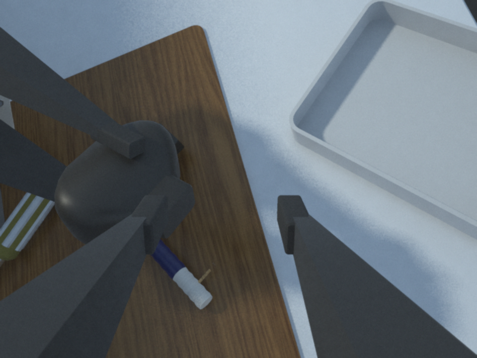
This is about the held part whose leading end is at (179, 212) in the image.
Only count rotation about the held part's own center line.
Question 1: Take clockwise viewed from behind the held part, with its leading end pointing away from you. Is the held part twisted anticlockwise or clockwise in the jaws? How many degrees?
21.2° clockwise
